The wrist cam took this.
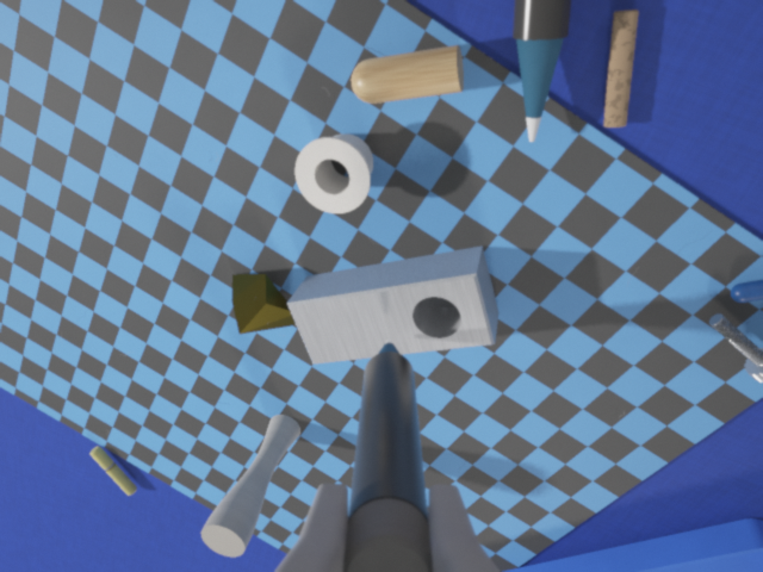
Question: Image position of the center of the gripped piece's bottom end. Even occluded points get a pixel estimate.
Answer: (389, 341)
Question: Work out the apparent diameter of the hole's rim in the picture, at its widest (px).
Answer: 49
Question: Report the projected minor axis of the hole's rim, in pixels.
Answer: 40
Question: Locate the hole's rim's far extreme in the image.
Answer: (429, 336)
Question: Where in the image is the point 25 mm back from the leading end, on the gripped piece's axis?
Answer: (389, 364)
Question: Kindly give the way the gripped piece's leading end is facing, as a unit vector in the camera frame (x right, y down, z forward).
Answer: [0.01, -0.25, 0.97]
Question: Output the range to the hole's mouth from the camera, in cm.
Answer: 23.9 cm
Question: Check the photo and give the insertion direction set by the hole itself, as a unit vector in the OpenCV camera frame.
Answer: [0.24, -0.49, 0.84]
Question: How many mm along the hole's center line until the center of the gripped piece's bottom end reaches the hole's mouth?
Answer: 5.8 mm
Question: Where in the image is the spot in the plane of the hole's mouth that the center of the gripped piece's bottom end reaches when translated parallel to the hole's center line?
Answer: (392, 333)
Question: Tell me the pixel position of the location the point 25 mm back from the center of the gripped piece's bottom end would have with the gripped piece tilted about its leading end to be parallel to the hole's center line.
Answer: (374, 378)
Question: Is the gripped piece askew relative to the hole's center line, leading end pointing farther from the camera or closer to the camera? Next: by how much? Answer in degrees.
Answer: 19° farther
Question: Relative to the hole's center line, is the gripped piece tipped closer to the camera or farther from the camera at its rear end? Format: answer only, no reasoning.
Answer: closer
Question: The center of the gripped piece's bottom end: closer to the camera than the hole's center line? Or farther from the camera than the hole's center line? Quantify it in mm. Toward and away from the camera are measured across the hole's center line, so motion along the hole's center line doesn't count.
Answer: 15.3 mm farther
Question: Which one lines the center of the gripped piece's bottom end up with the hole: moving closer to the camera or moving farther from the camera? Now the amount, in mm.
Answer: 15.3 mm closer
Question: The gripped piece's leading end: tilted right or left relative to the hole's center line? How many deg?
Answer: 8° left
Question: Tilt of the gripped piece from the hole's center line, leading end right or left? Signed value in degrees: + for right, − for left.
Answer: -8
